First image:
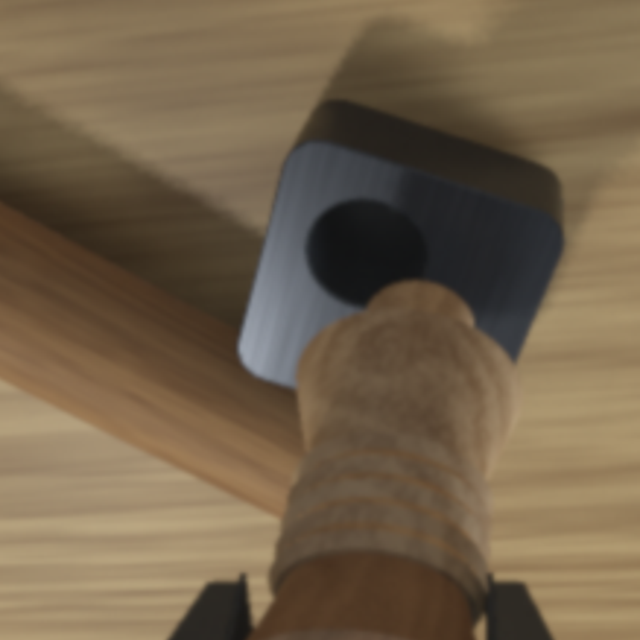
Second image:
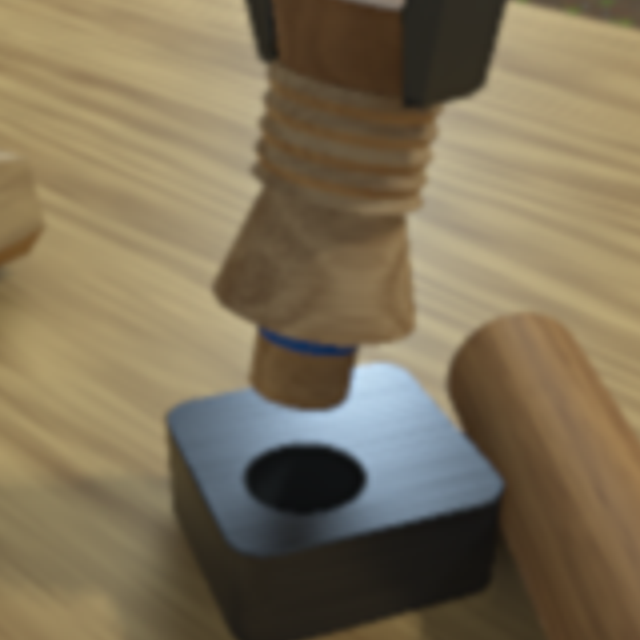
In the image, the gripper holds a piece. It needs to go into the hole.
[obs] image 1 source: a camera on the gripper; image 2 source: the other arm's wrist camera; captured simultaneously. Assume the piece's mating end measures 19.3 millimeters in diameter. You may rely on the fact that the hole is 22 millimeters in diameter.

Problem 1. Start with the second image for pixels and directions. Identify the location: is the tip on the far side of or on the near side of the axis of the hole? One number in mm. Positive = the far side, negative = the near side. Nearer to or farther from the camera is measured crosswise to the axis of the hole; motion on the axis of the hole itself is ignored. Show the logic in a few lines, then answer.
The second image: tip at [298, 390], hole at [305, 476]
The first image: tip at [420, 320], hole at [366, 255]
Let g be the gap along the axis, d the offset away from the second image's camera, and s the offset to the right in the second image
s ≈ -1.2 mm
In the second image it looks 16.3 mm out along the axis: 0.81 g + 0.58 d = 16.3
In the first image it looks 12.5 mm across the axis (right is positive): 0.94 d - 0.34 s = 12.5
Solving: g = 10.9 mm, d = 12.9 mm
So: 12.9

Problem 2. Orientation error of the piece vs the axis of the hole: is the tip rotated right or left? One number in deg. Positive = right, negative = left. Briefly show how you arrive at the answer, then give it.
Tip at [298, 390]
50 mm back along its center line: [348, 125]
If it were straight, that would be at [296, 130]
The difference has a component of 52.6 px right
At about 5.99 px/mm, that's 52.6 / 5.99 = 8.8 mm
Its tail end leans asin(8.8 / 50) = 10° that way, so its tip points left
So: -10

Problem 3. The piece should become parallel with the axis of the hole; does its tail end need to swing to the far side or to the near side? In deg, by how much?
7 degrees to the near side
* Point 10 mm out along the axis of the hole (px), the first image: [358, 281]
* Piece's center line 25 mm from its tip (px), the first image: [403, 426]
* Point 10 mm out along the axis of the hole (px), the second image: [305, 431]
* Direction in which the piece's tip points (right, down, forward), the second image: [-0.19, 0.88, 0.44]
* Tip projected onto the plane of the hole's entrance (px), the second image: [298, 438]
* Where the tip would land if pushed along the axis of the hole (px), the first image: [425, 290]
